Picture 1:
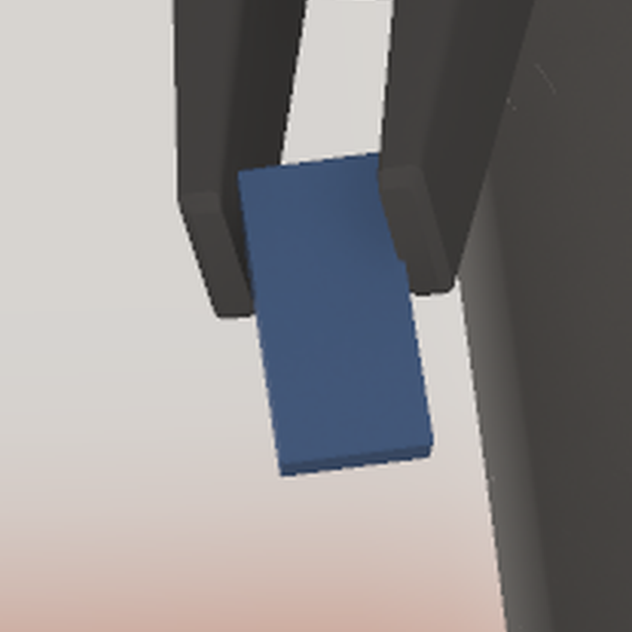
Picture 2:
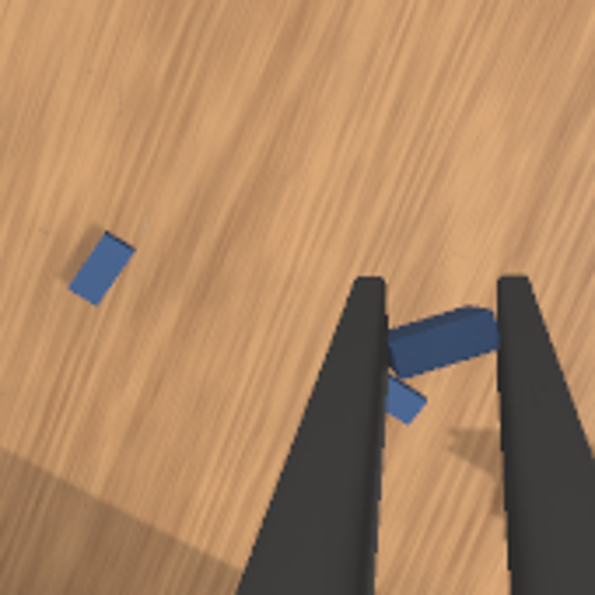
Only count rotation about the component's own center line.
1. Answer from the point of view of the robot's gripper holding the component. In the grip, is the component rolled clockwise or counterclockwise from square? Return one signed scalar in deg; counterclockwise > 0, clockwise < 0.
16
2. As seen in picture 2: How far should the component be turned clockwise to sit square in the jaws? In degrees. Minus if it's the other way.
16
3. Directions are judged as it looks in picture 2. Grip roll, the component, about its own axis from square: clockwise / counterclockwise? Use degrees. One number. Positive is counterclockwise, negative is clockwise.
16
